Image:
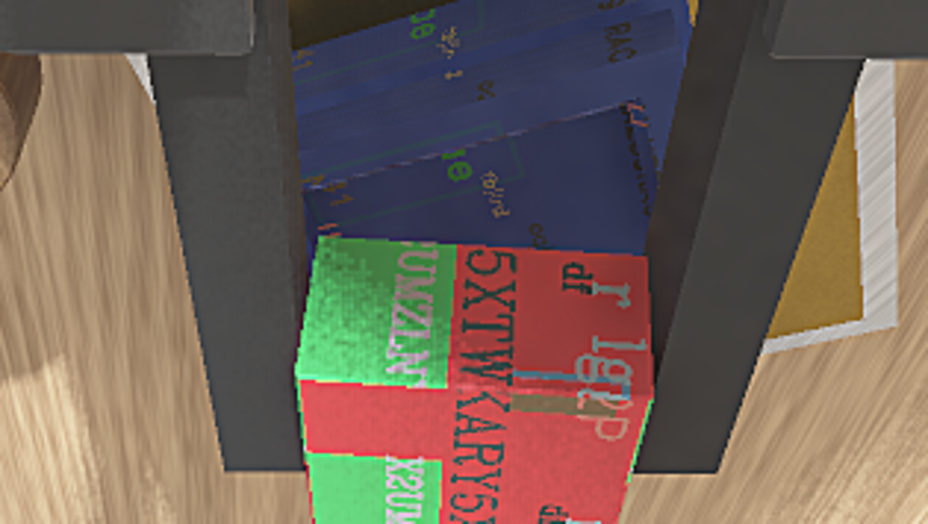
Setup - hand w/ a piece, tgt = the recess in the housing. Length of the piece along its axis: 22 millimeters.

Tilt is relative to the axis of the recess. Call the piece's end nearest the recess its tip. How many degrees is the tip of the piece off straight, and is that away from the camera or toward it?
4°, toward the camera
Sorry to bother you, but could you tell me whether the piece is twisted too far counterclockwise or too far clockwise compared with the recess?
Clockwise
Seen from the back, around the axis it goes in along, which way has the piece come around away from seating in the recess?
Clockwise
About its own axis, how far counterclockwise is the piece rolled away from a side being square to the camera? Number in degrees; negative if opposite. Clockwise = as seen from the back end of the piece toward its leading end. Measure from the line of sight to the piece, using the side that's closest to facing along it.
-1
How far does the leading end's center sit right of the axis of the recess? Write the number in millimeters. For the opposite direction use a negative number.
-3.6
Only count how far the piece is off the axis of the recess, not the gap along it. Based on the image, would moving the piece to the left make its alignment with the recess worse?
Yes
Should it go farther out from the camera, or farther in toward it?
Farther out from the camera, 3.0 mm.
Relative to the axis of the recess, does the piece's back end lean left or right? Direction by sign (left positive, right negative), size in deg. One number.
+4
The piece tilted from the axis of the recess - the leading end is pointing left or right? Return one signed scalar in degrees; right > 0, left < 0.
+4
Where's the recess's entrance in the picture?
(497, 287)
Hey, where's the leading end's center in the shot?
(473, 350)
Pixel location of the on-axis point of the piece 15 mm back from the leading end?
(467, 443)
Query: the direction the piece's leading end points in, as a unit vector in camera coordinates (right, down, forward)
[0.08, -0.82, 0.56]
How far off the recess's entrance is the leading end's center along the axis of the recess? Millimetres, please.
15.1 mm
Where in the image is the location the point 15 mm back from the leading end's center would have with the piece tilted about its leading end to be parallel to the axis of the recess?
(476, 438)
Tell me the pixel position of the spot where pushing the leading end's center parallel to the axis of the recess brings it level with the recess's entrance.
(470, 273)
